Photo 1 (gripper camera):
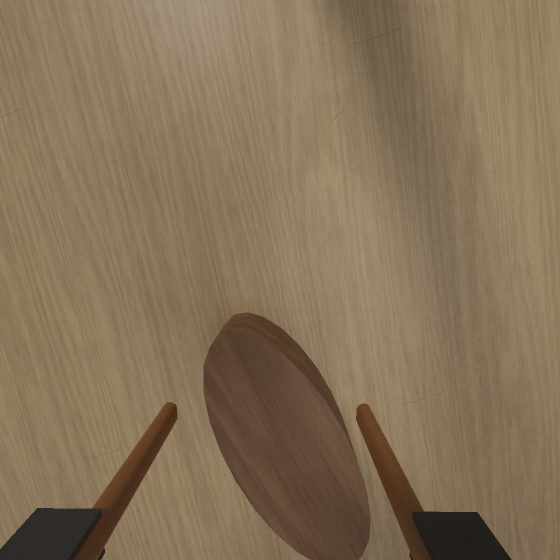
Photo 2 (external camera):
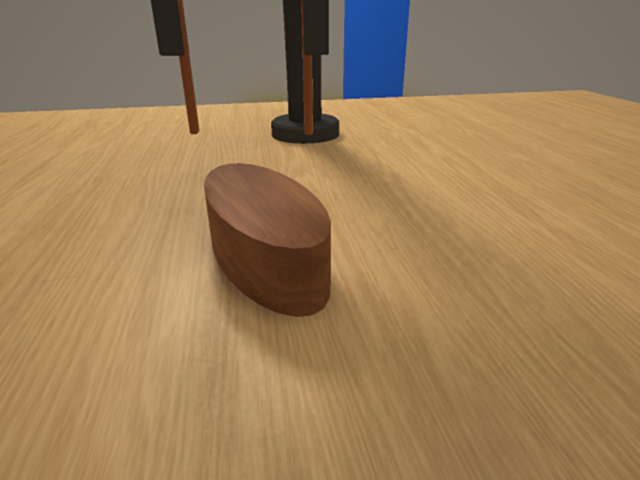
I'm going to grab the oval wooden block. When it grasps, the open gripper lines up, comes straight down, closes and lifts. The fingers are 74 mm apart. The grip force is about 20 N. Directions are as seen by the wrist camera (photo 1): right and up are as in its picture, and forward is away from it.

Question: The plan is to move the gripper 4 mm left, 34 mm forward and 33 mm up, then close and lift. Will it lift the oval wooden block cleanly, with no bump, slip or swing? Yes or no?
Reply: No

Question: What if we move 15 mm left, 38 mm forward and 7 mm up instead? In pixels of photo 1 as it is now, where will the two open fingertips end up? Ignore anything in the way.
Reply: [173, 368] and [309, 369]

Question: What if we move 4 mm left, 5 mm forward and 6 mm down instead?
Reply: [171, 419] and [342, 420]

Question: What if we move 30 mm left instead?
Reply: [106, 411] and [284, 413]

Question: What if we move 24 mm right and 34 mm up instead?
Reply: [235, 330] and [413, 331]
